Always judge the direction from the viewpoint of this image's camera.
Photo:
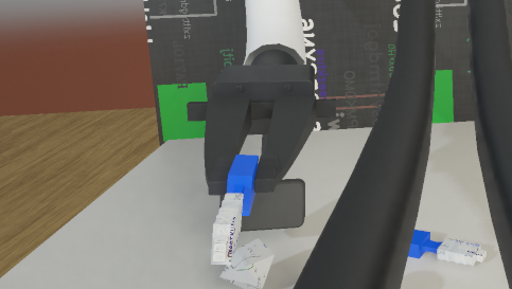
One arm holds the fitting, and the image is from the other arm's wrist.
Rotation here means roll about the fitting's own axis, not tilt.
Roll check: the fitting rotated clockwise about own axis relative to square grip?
Yes
